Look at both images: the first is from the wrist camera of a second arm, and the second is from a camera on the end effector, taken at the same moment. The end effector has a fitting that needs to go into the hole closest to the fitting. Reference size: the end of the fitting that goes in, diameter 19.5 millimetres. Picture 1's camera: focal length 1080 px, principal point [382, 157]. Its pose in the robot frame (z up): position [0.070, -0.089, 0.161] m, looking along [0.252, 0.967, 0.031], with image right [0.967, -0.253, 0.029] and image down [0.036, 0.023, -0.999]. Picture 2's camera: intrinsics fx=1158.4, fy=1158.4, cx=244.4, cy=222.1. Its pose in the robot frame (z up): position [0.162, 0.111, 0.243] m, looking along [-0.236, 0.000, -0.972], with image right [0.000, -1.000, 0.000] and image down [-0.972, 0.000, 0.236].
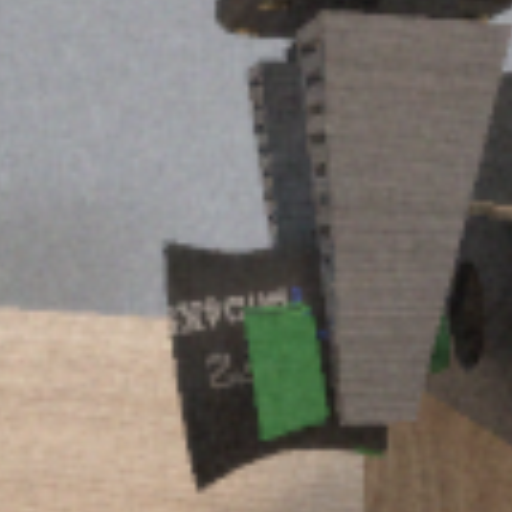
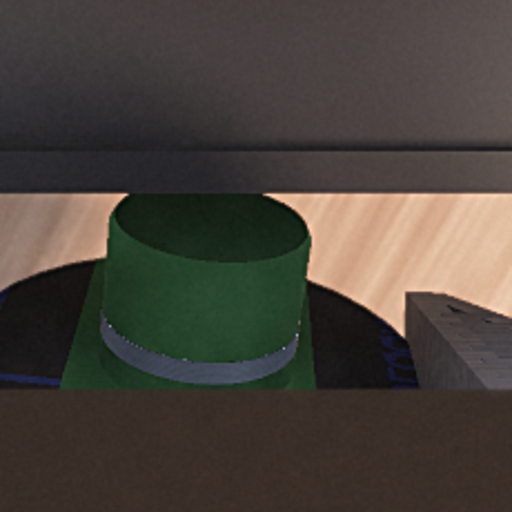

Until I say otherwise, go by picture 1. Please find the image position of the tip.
[438, 321]
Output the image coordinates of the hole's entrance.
[467, 315]
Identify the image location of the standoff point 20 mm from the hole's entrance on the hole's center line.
[370, 315]
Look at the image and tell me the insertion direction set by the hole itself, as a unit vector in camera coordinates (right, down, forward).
[0.97, 0.04, 0.25]
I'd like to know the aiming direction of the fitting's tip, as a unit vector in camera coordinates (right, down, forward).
[0.98, -0.14, 0.14]
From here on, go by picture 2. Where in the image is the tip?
[211, 219]
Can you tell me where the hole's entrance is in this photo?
[178, 147]
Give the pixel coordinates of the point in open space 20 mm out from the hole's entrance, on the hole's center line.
[181, 350]
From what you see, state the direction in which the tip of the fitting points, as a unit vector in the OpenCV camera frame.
[0.11, -0.91, -0.40]
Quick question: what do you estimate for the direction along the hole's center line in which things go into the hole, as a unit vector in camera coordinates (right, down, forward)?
[0.00, -0.97, -0.24]
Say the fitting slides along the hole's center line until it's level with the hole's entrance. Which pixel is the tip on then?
[211, 146]
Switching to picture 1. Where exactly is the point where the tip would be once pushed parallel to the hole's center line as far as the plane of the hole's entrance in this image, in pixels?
[471, 321]
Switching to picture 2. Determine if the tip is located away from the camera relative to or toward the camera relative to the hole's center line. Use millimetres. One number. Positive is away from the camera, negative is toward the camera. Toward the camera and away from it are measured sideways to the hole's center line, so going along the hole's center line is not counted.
+0.6
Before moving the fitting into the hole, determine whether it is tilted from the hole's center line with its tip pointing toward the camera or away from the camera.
toward
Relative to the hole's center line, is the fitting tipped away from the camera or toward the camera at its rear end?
away
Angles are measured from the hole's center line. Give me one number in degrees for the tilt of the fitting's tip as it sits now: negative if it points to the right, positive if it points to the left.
-6°
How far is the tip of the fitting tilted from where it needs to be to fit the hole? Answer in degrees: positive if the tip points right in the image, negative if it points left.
+6°
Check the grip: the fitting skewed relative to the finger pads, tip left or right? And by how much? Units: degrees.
right, 6°
